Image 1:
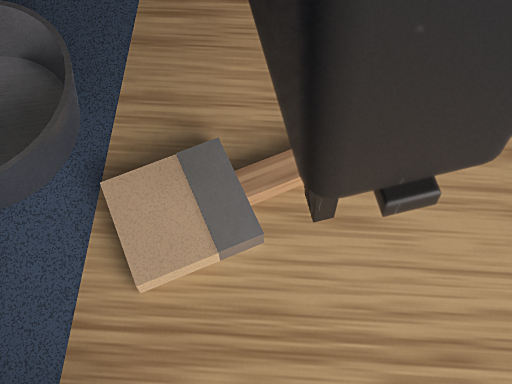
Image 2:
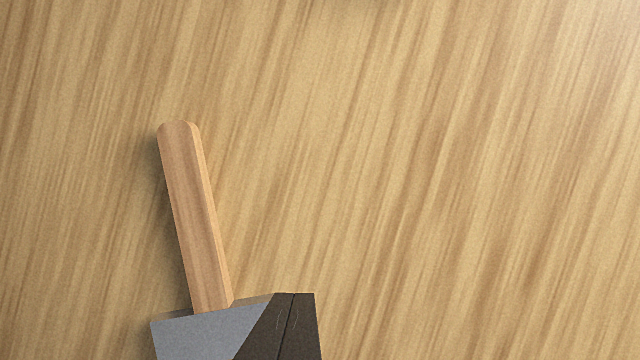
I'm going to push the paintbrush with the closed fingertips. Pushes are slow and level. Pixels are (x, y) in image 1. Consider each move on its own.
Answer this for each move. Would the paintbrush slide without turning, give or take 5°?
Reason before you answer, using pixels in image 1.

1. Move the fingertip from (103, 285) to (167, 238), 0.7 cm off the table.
Center of mass: (228, 193)
The line of the push goes through the center of mass.
That leaves almost no lever to turn it.
Answer: Yes.

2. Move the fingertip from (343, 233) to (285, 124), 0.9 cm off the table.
Center of mass: (228, 193)
Looking along the push, its line passes 4.7 cm right of the center of mass.
Pushing on the right turns it counterclockwise.
Answer: No.
